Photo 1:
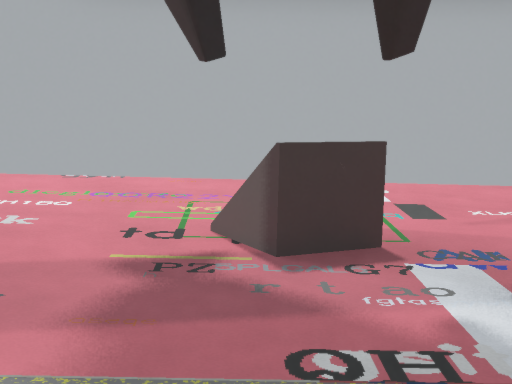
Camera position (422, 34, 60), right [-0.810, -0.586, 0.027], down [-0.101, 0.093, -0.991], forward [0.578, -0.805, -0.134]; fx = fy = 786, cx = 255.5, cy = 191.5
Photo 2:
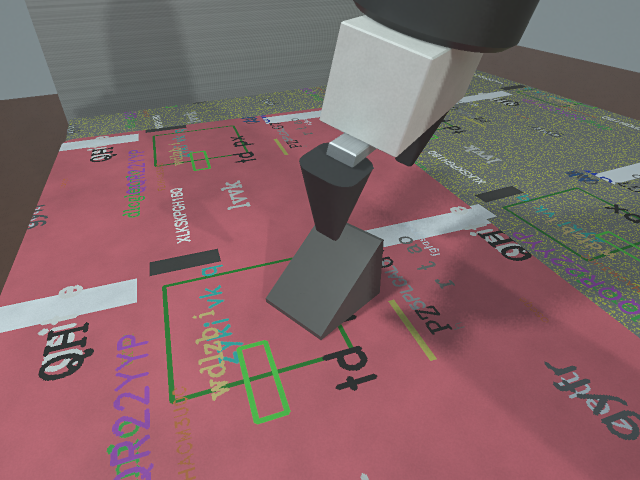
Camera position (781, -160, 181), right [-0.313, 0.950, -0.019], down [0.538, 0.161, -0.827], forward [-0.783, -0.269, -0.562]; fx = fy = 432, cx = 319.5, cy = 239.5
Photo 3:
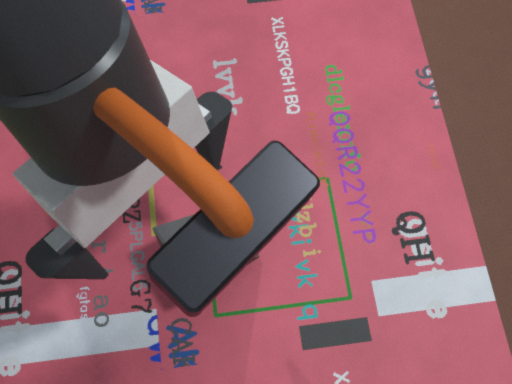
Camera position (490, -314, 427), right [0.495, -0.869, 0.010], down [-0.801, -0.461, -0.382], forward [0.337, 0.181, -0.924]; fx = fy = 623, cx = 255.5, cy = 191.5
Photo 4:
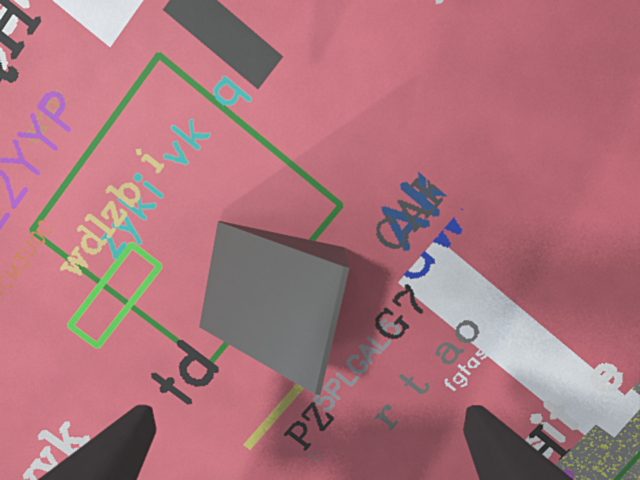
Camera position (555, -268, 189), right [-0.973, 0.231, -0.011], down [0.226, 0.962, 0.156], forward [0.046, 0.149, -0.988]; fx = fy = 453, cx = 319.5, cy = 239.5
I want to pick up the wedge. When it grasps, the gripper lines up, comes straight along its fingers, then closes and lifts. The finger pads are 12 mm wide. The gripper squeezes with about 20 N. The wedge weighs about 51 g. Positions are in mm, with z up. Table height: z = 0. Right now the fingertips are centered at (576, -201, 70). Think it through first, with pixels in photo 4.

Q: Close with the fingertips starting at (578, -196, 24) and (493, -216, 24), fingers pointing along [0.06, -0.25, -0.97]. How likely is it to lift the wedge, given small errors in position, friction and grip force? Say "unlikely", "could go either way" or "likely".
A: Open fingertips: (309, 367) and (522, 268)
Their height above the table: 24 mm
Way in: a finger hits the wedge at (310, 391).
Answer: unlikely
